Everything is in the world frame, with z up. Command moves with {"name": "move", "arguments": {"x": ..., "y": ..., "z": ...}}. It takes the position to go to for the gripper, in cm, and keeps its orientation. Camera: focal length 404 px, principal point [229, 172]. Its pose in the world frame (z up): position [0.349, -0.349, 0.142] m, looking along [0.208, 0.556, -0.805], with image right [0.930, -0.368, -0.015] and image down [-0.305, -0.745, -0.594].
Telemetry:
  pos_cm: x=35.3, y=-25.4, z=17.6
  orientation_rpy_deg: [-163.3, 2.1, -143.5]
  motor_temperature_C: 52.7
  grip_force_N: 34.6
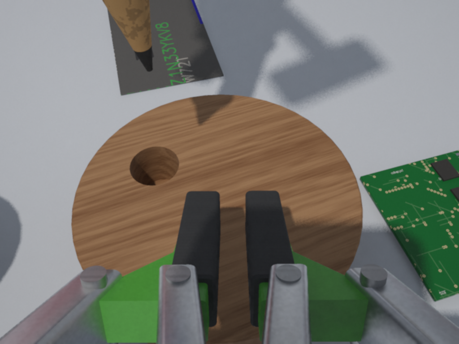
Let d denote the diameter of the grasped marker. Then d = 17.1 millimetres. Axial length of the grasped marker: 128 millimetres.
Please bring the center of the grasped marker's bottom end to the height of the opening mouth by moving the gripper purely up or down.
{"name": "move", "arguments": {"x": 35.3, "y": -25.4, "z": 13.2}}
